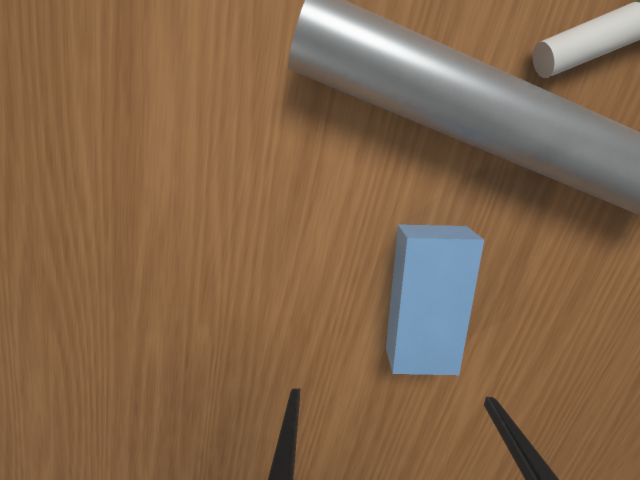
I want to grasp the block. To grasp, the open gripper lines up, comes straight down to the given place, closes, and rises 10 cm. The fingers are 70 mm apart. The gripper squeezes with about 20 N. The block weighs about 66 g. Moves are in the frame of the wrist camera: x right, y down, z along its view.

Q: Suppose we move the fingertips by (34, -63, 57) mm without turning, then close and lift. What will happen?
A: It's held firmly, and lifts cleanly.

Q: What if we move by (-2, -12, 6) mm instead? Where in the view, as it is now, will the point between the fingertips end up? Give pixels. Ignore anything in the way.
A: (384, 358)

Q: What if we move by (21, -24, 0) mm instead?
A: (449, 333)

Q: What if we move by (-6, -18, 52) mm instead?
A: (359, 317)

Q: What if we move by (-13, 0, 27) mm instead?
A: (352, 369)

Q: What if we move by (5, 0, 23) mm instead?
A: (393, 373)

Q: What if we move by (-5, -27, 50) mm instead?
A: (362, 302)
